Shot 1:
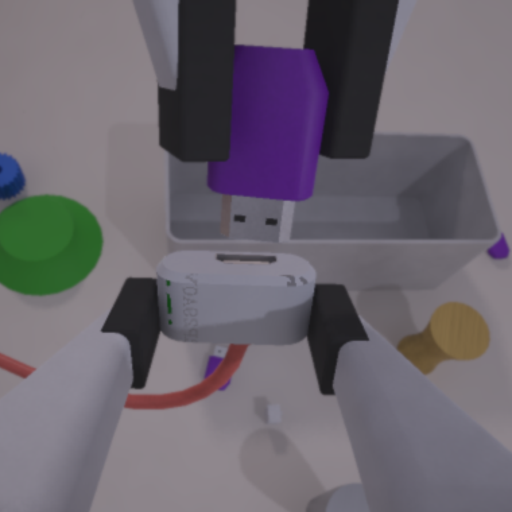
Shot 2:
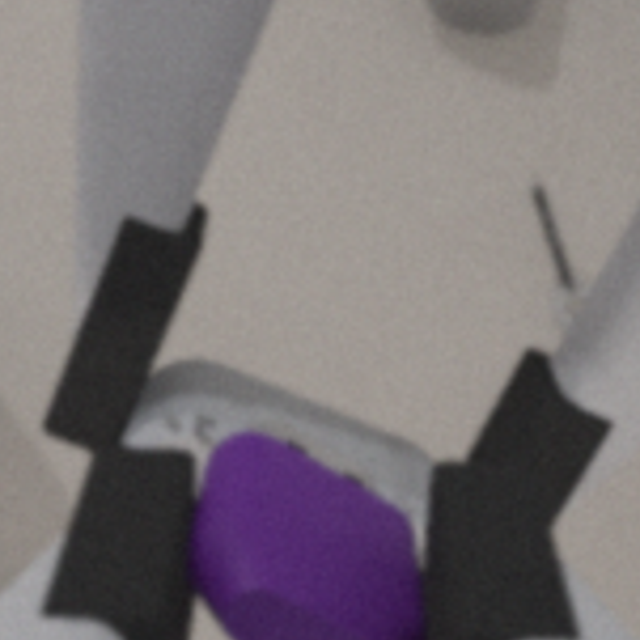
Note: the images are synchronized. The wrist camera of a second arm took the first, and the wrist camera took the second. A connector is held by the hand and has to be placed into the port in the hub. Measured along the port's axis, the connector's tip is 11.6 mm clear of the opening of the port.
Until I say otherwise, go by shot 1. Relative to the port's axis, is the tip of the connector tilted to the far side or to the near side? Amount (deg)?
1° to the near side
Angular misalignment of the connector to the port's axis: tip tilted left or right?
left
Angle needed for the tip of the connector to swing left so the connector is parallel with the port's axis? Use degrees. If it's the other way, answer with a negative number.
-2
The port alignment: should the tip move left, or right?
left
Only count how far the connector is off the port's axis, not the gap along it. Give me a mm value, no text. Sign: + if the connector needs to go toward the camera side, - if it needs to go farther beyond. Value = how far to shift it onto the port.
-15.2
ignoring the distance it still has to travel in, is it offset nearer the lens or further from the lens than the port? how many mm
nearer the lens, 15.2 mm
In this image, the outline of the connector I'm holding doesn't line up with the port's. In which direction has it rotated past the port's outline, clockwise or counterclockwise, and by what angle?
Clockwise, 7°.
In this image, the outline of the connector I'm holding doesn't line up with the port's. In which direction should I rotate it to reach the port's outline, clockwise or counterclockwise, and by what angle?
Counterclockwise, 7°.
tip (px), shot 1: (254, 237)
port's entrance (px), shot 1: (246, 259)
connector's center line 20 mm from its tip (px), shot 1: (264, 130)
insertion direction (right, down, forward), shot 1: [-0.03, 0.85, 0.53]
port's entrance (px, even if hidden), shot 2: (258, 542)
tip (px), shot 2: (313, 463)
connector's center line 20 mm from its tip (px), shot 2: (309, 564)
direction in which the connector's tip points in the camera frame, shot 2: [0.04, -0.48, 0.88]
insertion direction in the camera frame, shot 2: [0.00, -0.48, 0.88]
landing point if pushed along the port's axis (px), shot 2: (310, 415)
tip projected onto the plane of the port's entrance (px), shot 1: (251, 288)
